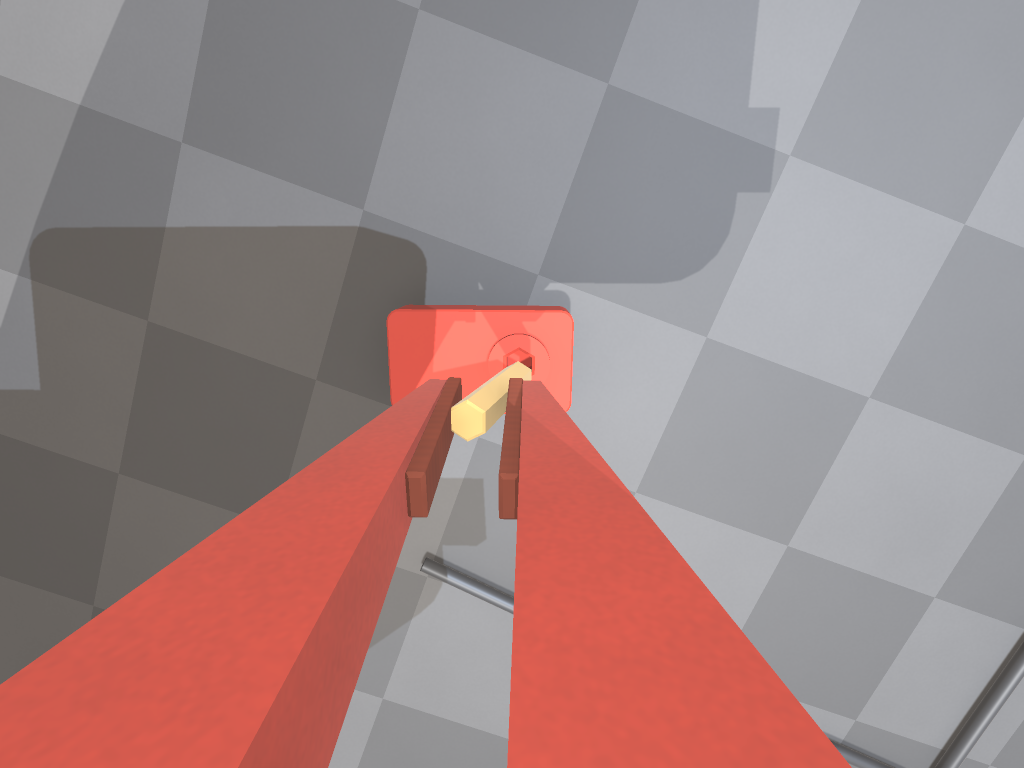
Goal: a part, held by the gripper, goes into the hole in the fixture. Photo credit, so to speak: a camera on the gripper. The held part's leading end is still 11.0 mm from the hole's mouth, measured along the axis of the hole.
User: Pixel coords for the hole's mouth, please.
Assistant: [518, 365]

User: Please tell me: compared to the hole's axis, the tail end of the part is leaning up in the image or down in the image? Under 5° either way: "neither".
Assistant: neither

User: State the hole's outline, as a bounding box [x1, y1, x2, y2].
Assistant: [506, 351, 531, 378]

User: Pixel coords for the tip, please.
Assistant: [518, 376]

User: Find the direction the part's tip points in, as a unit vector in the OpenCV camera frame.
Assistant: [0.23, -0.21, 0.95]

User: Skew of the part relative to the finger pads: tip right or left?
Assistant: right

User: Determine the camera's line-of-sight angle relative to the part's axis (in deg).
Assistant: 17°
